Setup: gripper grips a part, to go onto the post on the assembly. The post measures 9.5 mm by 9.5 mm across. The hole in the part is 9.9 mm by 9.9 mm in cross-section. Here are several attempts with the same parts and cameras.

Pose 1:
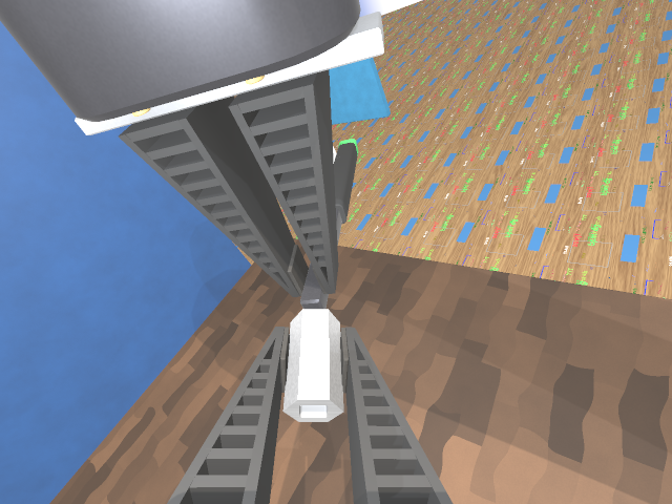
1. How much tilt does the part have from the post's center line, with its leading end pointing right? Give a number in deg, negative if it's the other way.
-8.9
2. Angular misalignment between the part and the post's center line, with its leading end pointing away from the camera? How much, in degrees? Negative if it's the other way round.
-2.2
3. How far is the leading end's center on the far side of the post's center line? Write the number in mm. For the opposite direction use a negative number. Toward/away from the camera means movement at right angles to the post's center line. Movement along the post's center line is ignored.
-1
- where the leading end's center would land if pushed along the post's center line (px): [318, 309]

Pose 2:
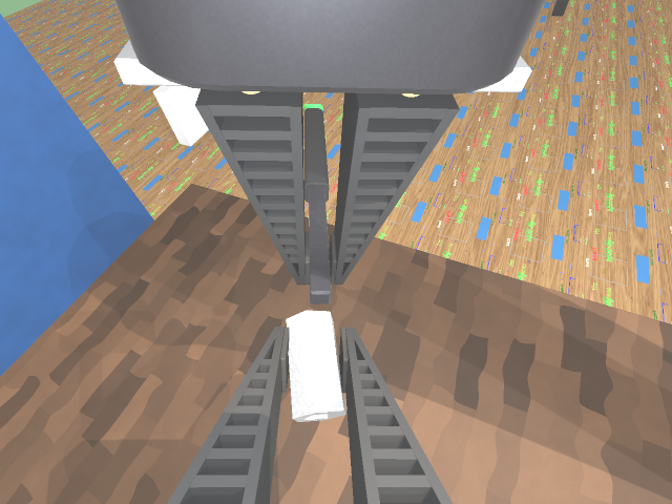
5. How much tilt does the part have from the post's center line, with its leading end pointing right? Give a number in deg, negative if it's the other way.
-4.9
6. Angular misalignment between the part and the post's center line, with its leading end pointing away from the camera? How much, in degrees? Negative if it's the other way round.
-9.8
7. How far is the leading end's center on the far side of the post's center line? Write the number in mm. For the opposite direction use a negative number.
0
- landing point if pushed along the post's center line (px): [309, 300]

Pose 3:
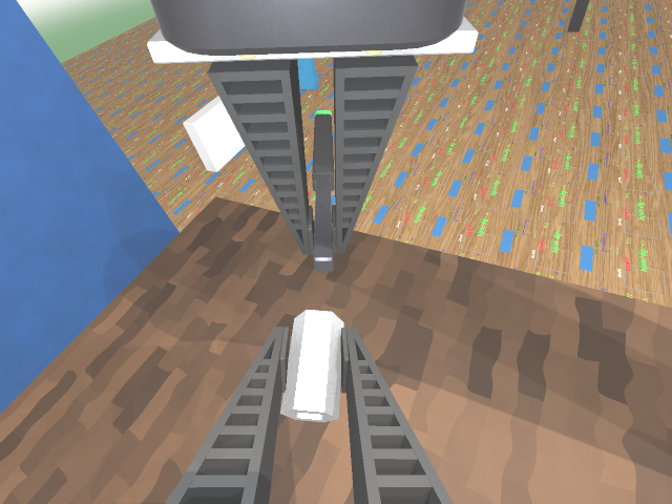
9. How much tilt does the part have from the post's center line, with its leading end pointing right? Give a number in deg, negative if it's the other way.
4.9
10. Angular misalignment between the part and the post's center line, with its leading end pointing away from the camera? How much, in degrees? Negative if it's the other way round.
-11.1
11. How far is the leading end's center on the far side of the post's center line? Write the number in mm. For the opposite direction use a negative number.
1
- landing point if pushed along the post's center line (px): [319, 267]

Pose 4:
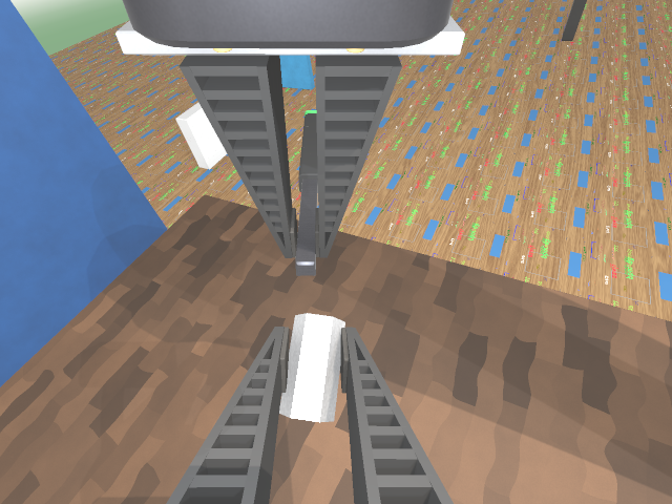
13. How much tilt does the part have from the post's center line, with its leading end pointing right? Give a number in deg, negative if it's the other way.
6.9
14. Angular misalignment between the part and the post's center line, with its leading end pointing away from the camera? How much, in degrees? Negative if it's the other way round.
-27.6
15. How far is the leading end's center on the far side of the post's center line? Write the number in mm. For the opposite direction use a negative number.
0
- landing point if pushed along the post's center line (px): [320, 271]

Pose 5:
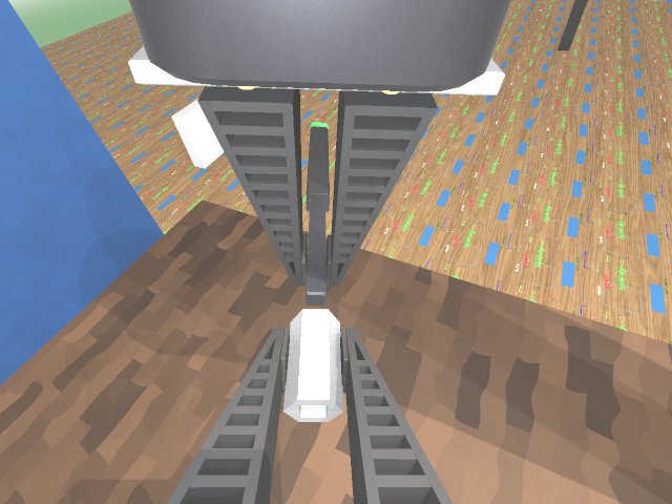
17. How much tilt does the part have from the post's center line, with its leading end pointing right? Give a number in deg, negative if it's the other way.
0.0
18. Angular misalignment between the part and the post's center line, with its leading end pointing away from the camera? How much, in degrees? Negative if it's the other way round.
0.0
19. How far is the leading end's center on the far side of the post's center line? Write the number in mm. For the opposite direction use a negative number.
0
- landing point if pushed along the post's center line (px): [315, 300]

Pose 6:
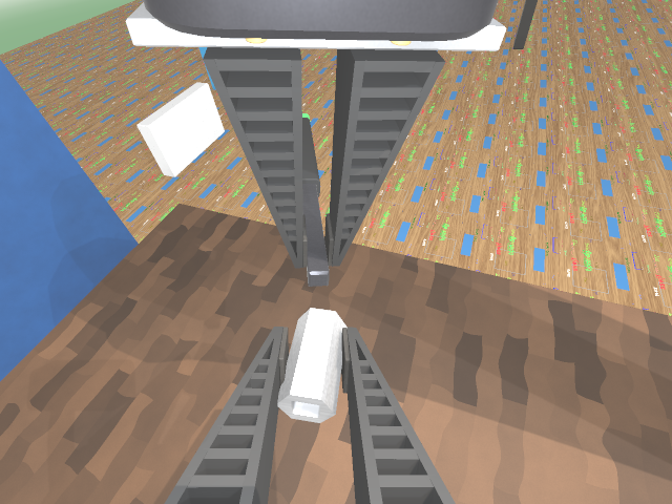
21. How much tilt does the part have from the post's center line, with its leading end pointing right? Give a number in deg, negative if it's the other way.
14.2
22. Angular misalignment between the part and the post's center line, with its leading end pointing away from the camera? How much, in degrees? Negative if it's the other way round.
2.0
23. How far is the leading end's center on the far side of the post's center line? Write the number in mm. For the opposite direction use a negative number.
9
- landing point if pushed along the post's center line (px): [319, 293]
